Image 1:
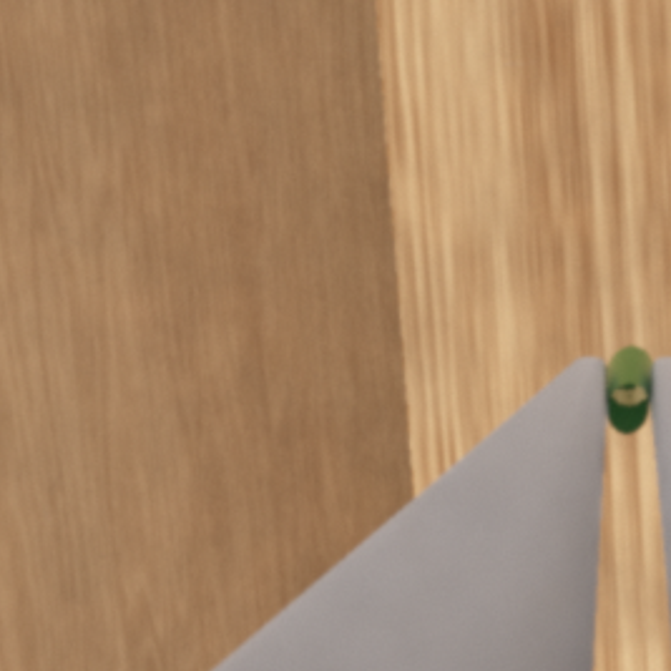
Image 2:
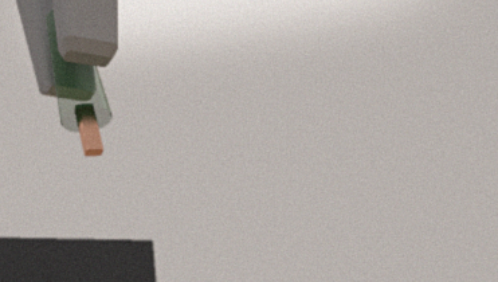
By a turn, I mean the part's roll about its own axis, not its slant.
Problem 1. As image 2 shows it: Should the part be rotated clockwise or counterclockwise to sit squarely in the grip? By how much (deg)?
9° clockwise
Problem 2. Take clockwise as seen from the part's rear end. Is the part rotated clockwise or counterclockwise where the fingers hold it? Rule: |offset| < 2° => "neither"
clockwise
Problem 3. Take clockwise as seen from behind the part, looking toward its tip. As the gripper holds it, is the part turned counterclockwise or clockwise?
clockwise
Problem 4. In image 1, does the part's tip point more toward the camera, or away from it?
away
